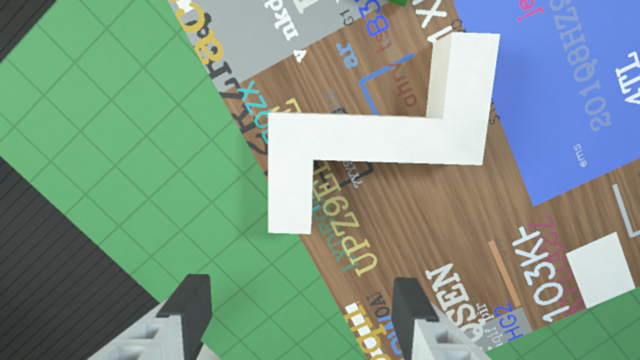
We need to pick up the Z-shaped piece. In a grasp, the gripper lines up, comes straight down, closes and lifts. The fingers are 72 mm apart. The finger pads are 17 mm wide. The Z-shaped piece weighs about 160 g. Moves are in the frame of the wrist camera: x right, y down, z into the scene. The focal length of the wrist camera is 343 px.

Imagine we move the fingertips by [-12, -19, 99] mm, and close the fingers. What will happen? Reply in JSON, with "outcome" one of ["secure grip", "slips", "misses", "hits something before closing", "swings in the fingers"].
{"outcome": "secure grip"}

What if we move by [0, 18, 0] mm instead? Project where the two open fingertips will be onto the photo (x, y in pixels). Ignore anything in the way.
[211, 341] and [392, 344]

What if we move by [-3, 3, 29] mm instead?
[225, 282] and [373, 284]

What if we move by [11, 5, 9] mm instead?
[243, 300] and [413, 303]
